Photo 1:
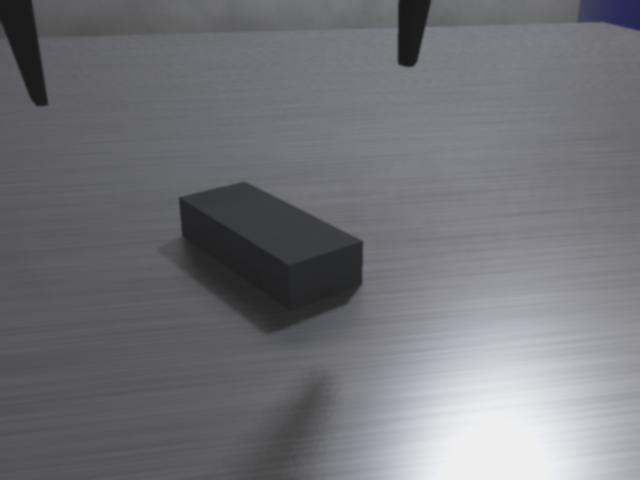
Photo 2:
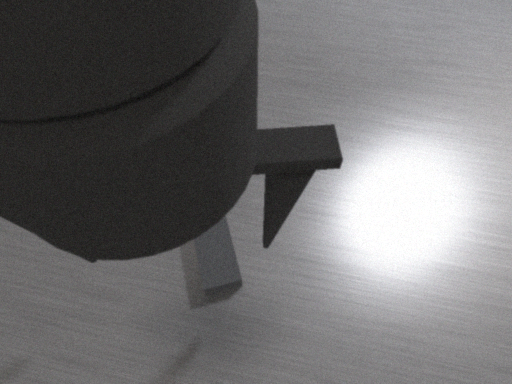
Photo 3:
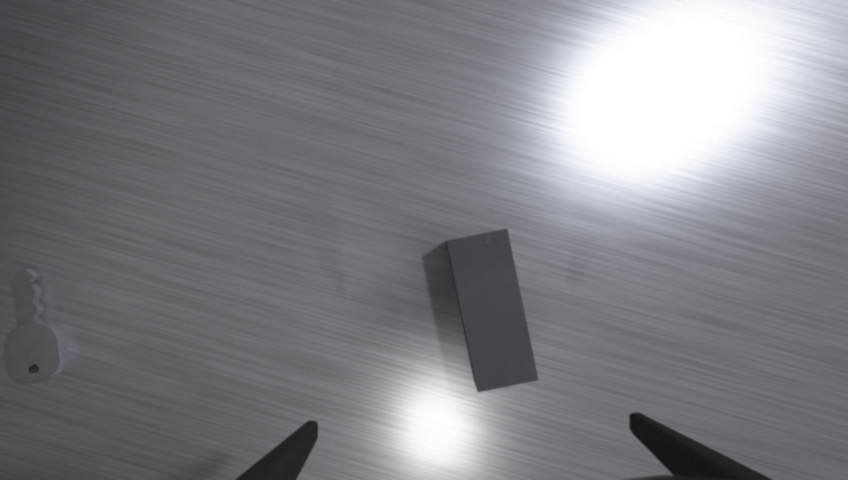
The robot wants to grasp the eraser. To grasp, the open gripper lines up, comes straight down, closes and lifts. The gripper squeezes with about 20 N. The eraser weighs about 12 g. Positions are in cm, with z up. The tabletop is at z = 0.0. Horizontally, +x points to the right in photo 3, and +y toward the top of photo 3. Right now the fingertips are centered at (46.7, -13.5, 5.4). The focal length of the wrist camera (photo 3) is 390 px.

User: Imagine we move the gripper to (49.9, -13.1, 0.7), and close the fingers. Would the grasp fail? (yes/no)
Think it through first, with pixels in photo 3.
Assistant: Open fingertips: (435, 361) and (649, 355)
Their height above the table: 0.7 cm
Way in: clear.
The fingers overlap it by 0.5 cm from their tips.
Width at the pads: 2.5 cm
Once gripped, the pads press on it about 15° from head-on.
Weight: about 12 g
Center of mass: (489, 307), 2.0 cm horizontally from the middle of where it's gripped
The pads can hold that.
Answer: no

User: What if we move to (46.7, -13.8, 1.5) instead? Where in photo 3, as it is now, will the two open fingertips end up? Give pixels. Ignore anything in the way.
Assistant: (348, 386) and (573, 381)

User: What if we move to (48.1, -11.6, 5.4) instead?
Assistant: (371, 358) and (682, 350)

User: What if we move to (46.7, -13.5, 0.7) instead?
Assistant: (353, 370) and (564, 364)

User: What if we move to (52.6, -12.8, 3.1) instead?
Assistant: (524, 374) and (781, 367)

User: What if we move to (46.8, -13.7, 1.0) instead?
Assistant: (353, 380) and (571, 374)

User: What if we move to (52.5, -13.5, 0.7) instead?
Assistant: (506, 371) and (719, 365)
